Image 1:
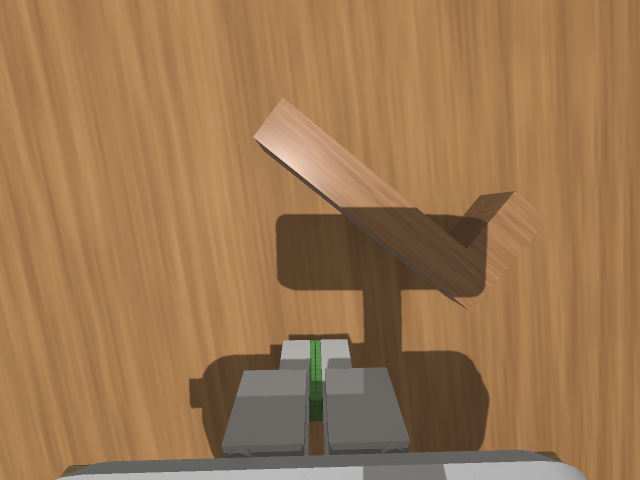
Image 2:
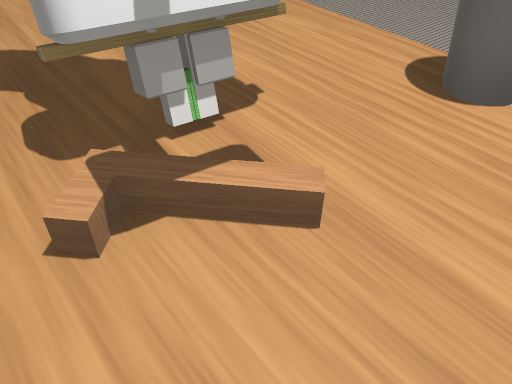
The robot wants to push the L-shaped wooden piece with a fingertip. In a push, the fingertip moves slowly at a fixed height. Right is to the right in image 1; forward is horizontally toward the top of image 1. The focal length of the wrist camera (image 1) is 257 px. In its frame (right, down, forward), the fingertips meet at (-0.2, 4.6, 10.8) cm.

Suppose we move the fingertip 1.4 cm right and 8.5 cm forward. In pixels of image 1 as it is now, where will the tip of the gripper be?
(350, 139)

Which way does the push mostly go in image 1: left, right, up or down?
up

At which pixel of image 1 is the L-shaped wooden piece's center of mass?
(398, 214)

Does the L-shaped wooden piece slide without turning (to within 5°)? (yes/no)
no

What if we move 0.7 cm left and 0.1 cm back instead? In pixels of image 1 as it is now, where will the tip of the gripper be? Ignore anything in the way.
(299, 352)

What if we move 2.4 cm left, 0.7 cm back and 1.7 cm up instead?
(247, 394)
